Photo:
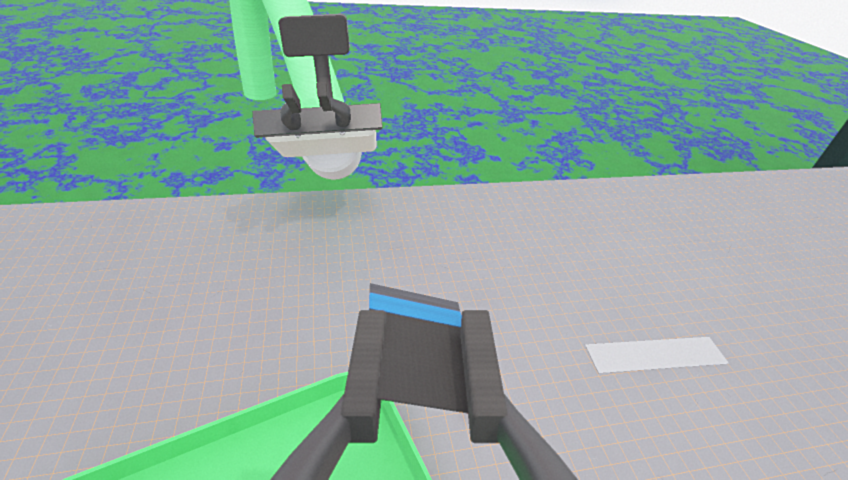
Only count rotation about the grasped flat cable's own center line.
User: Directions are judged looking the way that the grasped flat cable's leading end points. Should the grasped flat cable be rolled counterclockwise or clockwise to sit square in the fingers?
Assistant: counterclockwise
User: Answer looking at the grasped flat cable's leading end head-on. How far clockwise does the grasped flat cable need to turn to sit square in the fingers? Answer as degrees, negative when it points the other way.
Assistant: 18.7
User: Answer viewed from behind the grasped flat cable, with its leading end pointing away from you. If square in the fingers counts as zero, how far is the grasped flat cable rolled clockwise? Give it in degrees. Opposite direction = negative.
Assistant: 18.7
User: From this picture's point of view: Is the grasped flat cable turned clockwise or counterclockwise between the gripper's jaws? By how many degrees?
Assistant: 18.7° clockwise
